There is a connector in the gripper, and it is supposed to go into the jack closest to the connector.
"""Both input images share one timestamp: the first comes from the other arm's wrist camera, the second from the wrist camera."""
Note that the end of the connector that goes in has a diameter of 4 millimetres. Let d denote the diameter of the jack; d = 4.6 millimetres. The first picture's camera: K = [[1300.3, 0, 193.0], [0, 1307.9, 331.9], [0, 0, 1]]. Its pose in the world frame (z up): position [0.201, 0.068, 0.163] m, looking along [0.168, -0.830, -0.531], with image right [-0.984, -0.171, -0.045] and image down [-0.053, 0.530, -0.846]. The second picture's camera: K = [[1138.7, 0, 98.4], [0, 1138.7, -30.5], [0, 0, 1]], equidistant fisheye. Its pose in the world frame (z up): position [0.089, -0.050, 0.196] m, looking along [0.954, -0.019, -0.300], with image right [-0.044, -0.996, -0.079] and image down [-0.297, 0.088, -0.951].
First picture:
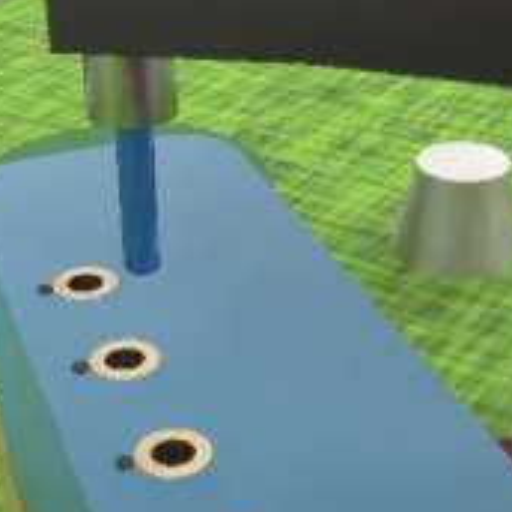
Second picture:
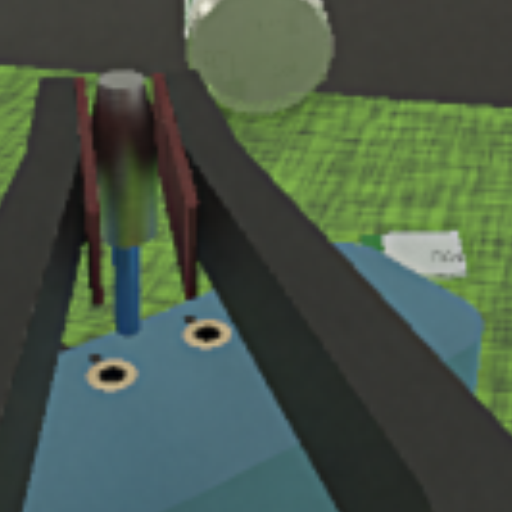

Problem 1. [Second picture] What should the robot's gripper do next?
Tilt the connector's back end 3° to the left, pivoting on its leading end. Shift the connector 3 mm to the left and 2 mm away from the viewer. Then push it straight in.
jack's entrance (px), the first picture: (124, 359)
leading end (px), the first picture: (142, 269)
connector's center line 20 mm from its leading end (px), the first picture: (131, 93)
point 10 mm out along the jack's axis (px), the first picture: (117, 281)
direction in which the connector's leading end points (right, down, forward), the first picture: [0.04, 0.87, 0.49]
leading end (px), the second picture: (128, 331)
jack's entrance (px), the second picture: (111, 375)
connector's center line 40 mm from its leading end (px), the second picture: (121, 91)
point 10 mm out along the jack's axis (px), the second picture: (107, 324)
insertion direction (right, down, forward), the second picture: [0.08, 0.95, 0.30]
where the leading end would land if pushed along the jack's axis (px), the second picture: (132, 381)
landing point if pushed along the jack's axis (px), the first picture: (148, 345)
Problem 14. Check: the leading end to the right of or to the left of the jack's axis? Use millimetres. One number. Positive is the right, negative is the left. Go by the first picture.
+3
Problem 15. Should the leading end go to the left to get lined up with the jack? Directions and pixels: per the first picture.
yes
